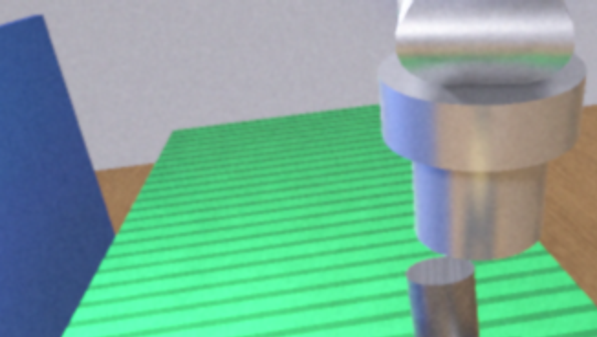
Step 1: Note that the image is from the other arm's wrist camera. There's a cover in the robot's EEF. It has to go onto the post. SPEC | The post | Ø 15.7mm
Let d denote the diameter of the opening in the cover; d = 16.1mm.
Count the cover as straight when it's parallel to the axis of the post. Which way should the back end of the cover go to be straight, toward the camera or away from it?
Away from the camera, by 7.6°.
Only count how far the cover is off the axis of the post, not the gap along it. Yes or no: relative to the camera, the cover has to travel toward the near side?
No
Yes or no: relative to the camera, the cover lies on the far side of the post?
No
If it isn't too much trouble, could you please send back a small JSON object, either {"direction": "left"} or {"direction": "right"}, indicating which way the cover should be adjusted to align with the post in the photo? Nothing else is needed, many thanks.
{"direction": "left"}
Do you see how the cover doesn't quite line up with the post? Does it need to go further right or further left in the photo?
It needs to go further left.
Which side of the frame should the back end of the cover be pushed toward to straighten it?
Left
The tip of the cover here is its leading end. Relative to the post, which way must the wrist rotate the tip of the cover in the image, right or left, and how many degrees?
Right, 4.1 degrees
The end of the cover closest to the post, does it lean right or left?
It leans left.
